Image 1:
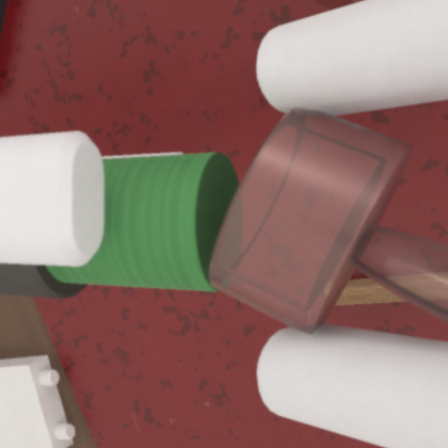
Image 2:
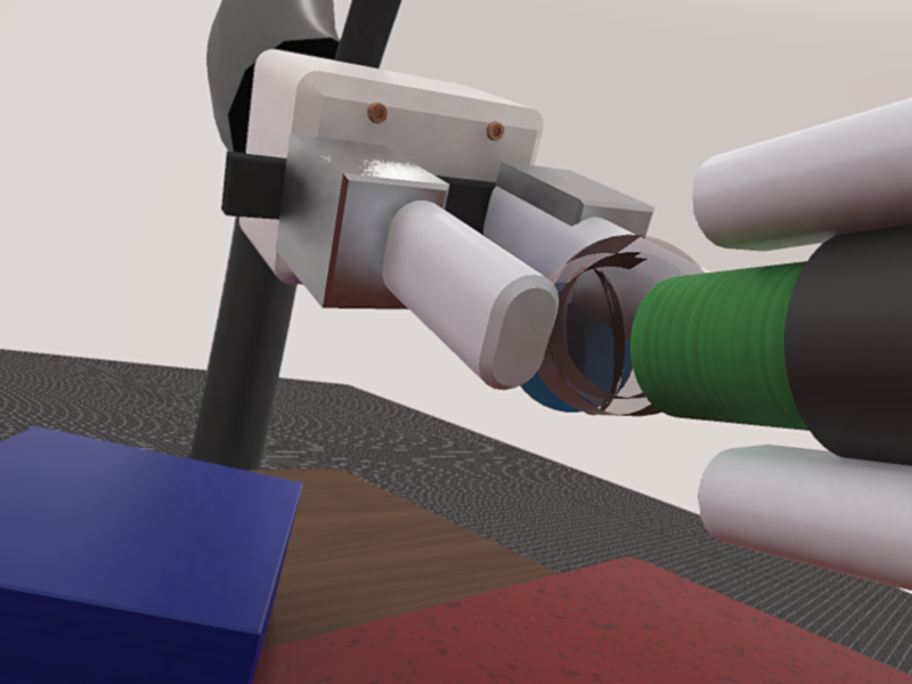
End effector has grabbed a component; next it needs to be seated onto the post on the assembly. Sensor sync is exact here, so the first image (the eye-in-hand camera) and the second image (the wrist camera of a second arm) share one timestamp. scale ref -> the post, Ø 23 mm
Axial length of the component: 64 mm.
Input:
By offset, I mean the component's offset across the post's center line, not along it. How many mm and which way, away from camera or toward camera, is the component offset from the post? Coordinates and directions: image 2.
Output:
4 mm toward the camera.
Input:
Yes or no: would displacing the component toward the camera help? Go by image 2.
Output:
No
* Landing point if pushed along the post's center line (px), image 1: x=212, y=198
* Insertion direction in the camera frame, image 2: [0.50, -0.01, -0.87]
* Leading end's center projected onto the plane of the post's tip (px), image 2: x=666, y=322
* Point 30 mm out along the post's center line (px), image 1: x=430, y=222
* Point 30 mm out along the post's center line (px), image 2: x=567, y=348
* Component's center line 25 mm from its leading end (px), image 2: x=596, y=338
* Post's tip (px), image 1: x=221, y=221
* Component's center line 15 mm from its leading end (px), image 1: x=355, y=240
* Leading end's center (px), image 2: x=634, y=324
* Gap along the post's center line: 7 mm
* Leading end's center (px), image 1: x=258, y=198
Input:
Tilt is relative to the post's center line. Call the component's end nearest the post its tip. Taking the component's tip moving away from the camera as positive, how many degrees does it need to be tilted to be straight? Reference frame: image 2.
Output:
25.2°
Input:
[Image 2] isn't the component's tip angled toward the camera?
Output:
yes
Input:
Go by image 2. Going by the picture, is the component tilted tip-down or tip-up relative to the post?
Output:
tip-up
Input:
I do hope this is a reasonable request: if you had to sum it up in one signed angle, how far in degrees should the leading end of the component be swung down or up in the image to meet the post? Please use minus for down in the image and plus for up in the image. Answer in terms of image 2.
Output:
-4.9°
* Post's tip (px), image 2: x=683, y=346
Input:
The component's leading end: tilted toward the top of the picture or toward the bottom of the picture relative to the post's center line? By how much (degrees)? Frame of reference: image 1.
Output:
25.3 degrees up
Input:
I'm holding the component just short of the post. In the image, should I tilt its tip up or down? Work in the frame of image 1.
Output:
Down
